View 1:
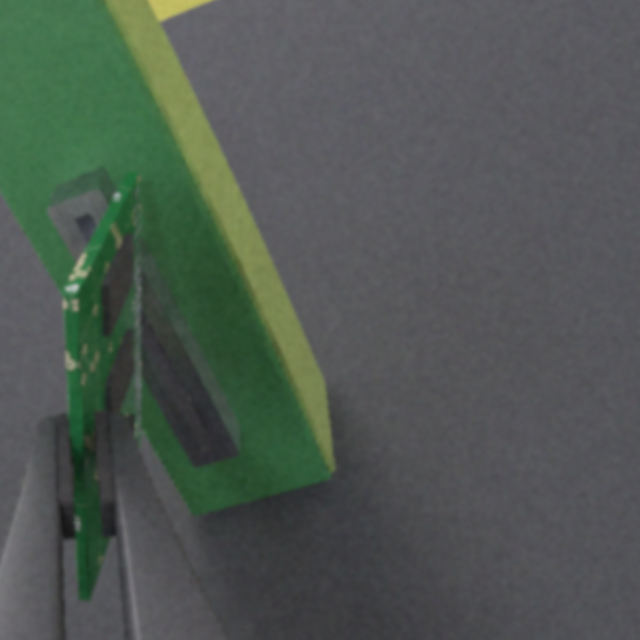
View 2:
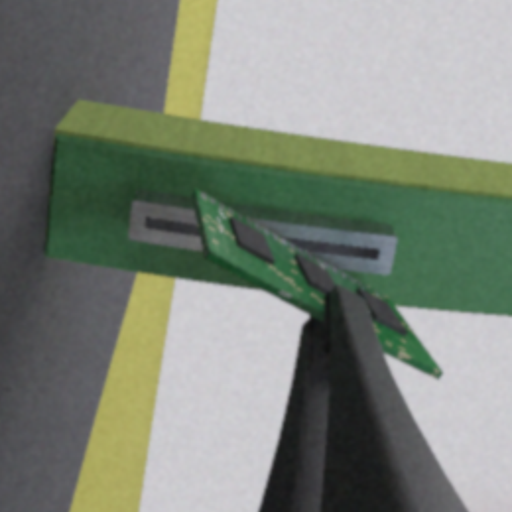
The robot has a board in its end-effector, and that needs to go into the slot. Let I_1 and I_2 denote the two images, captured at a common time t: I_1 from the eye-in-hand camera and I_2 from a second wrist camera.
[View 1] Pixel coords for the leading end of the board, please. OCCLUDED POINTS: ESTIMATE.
(135, 318)

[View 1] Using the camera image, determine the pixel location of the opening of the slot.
(151, 342)

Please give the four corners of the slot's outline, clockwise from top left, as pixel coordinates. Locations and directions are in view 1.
(73, 219), (89, 212), (217, 447), (203, 451)

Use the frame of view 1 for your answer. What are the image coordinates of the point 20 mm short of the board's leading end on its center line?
(105, 395)

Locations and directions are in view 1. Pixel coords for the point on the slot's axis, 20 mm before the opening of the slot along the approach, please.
(141, 430)

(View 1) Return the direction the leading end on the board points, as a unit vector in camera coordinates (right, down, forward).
[0.24, -0.53, 0.81]

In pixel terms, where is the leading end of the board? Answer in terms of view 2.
(293, 249)

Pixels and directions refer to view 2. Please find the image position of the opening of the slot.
(263, 239)

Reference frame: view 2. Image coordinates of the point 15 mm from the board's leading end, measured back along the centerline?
(307, 276)

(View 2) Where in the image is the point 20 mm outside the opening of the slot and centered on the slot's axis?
(264, 282)

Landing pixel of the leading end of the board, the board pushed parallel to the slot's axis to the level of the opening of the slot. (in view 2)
(293, 245)

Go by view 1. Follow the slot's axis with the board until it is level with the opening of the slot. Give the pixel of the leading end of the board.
(136, 311)

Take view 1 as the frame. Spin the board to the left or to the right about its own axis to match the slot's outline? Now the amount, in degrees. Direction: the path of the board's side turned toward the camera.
24° left

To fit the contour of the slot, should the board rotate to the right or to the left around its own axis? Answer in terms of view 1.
Left

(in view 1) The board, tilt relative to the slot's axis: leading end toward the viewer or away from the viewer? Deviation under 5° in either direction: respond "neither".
neither

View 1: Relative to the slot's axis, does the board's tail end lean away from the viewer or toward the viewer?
Toward

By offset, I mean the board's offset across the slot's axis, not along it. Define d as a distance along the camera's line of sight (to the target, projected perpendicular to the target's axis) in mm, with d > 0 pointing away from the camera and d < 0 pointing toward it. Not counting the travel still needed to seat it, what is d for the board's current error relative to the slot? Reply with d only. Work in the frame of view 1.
-5.3

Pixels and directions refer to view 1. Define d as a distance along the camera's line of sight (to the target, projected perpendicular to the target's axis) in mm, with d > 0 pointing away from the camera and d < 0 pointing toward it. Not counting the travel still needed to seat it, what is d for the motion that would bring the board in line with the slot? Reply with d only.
5.3

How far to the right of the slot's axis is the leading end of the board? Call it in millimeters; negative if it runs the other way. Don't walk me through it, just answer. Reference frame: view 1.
-2.8

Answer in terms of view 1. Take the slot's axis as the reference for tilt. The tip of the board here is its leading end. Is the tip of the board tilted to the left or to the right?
The tip is tilted to the right.

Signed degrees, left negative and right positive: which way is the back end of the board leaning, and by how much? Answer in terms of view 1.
-7°

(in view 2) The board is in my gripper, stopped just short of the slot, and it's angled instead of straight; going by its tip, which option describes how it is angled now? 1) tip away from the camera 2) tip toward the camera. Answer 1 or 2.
1

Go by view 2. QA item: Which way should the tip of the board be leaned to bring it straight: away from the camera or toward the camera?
The tip should be leaned 3° toward the camera.
